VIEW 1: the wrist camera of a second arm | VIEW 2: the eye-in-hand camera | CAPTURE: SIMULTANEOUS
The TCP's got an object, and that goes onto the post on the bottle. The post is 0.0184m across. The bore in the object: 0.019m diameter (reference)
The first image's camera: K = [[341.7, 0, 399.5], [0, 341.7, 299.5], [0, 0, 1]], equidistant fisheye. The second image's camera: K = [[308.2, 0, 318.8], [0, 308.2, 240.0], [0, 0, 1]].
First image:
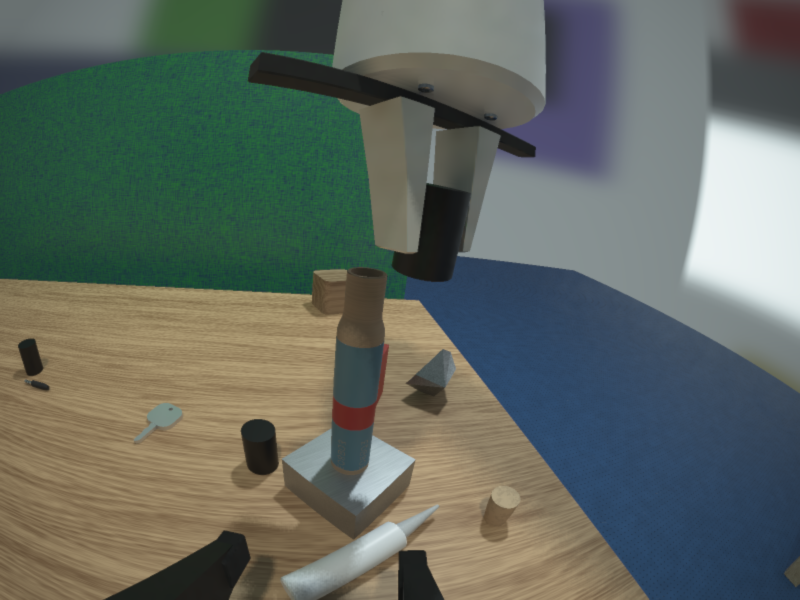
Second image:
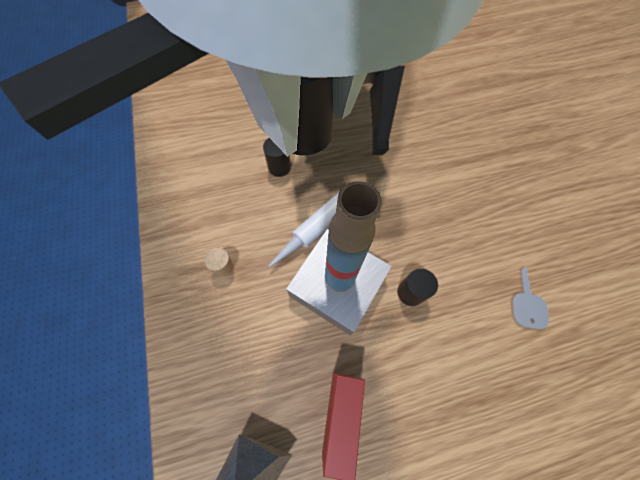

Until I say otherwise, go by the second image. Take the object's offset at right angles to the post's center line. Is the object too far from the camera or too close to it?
Too far from the camera, by 23.2 mm.
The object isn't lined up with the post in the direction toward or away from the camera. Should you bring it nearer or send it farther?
Nearer
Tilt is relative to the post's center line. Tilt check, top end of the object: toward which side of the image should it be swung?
Right
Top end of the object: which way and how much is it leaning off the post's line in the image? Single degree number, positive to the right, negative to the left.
-3°
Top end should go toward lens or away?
toward
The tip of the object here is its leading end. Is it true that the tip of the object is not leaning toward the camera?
No
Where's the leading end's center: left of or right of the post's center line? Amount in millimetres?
Left, 24.6 mm
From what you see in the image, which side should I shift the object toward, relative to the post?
The right
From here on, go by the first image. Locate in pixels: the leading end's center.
(421, 271)
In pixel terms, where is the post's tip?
(367, 272)
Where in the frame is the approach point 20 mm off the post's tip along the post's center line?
(372, 228)
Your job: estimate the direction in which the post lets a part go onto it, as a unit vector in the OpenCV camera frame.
[-0.13, 0.94, 0.32]
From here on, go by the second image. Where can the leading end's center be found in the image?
(305, 134)
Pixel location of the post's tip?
(359, 199)
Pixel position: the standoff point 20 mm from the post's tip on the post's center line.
(366, 171)
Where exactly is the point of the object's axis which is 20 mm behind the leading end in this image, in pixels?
(300, 92)
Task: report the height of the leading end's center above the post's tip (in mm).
10.1 mm
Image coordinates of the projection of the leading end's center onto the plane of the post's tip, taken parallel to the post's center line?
(305, 150)
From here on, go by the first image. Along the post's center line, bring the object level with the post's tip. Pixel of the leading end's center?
(417, 296)
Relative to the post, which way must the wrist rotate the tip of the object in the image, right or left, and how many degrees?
Right, 3 degrees
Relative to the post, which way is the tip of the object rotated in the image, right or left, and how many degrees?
Left, 3 degrees
